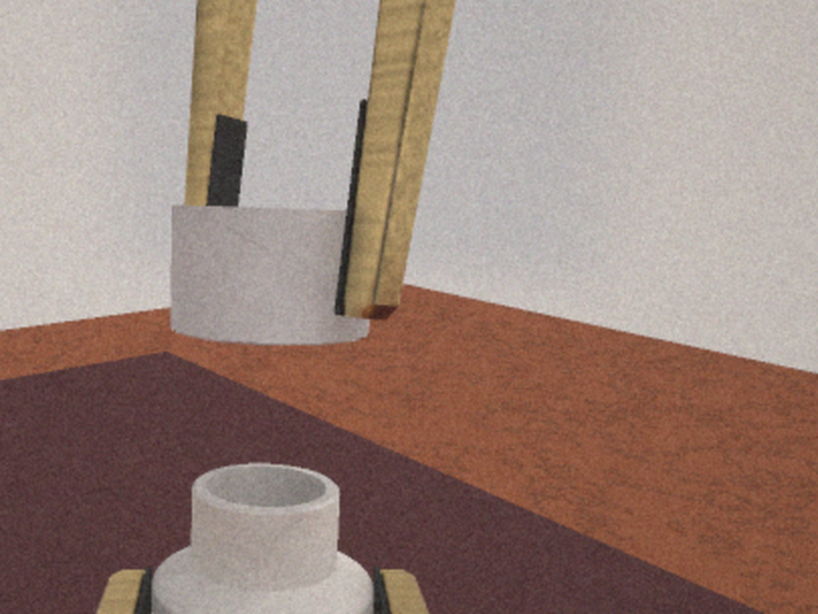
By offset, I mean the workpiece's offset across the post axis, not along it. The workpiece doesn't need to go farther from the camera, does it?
Yes, it does.
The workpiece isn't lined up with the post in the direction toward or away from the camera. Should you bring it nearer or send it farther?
Farther
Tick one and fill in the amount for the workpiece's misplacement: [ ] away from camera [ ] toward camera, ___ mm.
Toward camera, 4.7 mm
